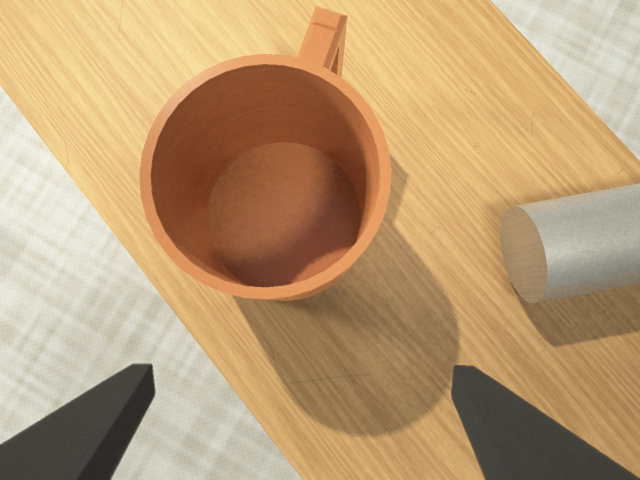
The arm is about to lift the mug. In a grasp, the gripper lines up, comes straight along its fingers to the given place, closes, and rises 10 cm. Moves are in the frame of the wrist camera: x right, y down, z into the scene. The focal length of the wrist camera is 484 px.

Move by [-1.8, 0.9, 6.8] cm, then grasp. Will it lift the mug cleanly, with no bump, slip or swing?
No

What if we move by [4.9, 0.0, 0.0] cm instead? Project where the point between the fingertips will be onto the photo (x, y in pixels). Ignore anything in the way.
[528, 379]

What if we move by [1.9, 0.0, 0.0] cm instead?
[390, 379]

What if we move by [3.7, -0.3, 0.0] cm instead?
[472, 367]

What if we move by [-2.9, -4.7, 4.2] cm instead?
[213, 186]
